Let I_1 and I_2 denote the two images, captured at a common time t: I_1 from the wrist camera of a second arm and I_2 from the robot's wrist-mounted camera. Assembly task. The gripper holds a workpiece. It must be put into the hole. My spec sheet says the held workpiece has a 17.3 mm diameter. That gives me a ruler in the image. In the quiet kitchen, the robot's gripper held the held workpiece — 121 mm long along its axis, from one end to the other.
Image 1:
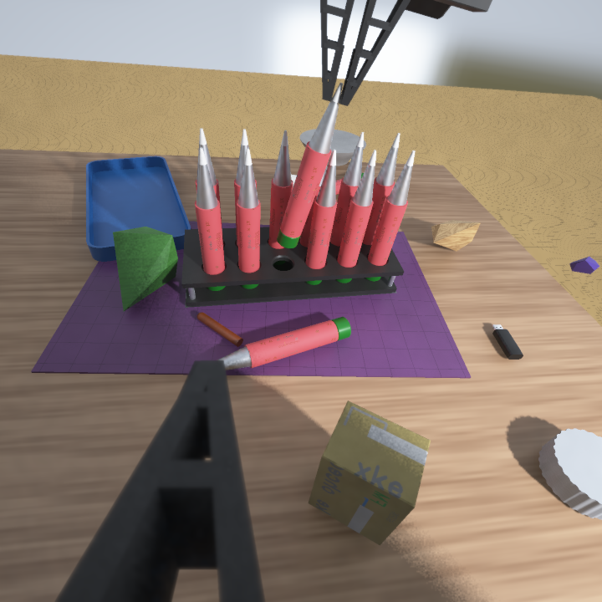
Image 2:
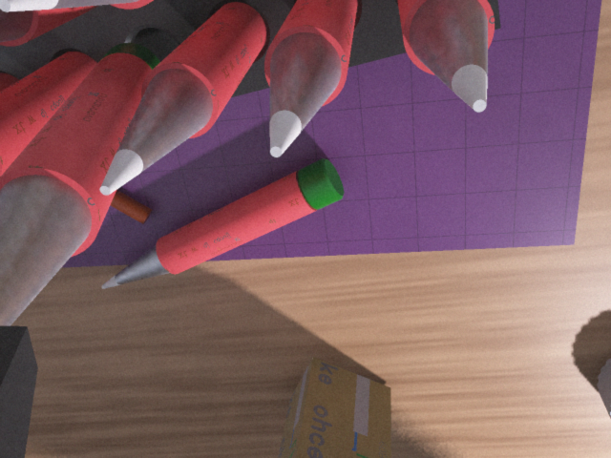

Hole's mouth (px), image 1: (283, 262)
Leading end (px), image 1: (286, 242)
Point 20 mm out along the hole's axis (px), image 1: (284, 244)
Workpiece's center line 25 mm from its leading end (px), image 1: (295, 217)
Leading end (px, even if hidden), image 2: (133, 72)
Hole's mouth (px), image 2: (154, 57)
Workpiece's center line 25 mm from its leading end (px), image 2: (115, 101)
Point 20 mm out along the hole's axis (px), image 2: (131, 76)
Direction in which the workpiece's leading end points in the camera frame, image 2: [-0.09, -0.53, 0.85]
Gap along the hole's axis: 21 mm
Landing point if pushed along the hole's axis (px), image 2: (158, 51)
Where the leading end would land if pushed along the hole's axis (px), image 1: (285, 261)
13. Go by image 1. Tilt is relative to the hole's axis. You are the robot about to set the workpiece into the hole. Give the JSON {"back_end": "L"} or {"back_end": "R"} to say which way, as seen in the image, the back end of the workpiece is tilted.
{"back_end": "R"}
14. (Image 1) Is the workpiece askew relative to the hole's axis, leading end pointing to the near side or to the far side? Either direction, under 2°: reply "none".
none
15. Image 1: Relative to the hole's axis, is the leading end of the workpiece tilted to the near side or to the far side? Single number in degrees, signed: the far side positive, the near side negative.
-1
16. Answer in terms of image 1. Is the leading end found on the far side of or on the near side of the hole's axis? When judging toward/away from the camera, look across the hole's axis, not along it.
Far side
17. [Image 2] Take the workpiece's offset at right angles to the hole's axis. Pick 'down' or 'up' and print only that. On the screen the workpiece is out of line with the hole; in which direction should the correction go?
down
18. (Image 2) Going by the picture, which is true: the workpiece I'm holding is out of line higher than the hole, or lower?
higher
